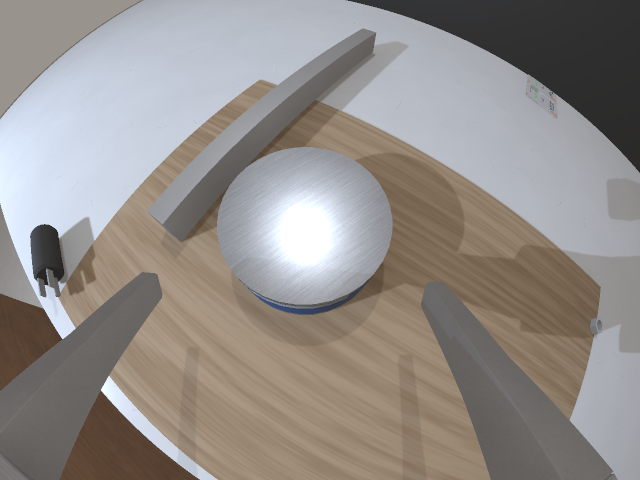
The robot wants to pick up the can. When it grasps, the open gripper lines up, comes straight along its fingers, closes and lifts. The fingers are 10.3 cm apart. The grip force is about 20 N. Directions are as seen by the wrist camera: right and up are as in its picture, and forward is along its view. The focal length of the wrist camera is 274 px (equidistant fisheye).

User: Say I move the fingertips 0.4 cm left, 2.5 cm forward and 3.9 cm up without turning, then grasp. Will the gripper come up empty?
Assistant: Yes.

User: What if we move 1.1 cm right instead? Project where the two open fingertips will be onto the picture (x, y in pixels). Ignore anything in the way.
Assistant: (182, 286) and (448, 292)

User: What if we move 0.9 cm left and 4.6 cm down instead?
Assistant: (157, 383) and (393, 400)

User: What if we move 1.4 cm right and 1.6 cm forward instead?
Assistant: (205, 280) and (438, 285)

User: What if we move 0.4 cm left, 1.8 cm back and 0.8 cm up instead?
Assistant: (123, 267) and (433, 279)

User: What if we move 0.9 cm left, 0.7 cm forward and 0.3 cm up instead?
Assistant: (151, 274) and (395, 283)

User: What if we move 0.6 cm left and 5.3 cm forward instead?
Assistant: (200, 270) and (379, 276)

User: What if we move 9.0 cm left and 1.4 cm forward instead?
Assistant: (60, 270) and (204, 286)

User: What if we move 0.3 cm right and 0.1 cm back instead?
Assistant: (163, 285) and (430, 293)
